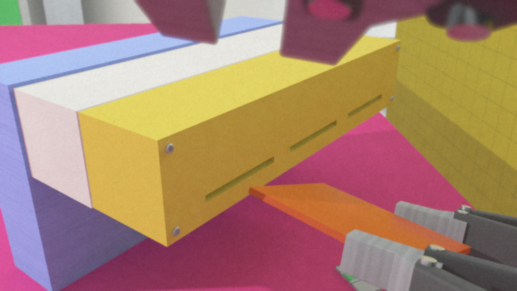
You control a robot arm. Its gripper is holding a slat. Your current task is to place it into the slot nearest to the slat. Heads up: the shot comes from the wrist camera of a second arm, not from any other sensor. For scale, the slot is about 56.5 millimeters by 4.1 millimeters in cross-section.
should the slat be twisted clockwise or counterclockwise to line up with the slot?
counterclockwise
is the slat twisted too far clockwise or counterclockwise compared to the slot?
clockwise
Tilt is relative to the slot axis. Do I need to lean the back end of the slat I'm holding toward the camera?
No.
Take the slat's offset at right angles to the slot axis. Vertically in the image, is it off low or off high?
High
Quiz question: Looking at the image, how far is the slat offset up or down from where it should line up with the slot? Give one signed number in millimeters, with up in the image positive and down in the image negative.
+3 mm
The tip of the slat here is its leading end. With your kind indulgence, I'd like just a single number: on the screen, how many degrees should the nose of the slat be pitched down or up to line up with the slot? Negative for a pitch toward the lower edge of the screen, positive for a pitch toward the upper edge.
-5°
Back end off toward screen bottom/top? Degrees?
Toward screen bottom, 5°
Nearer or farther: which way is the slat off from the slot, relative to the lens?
Nearer
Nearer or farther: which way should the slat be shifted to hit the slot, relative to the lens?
Farther
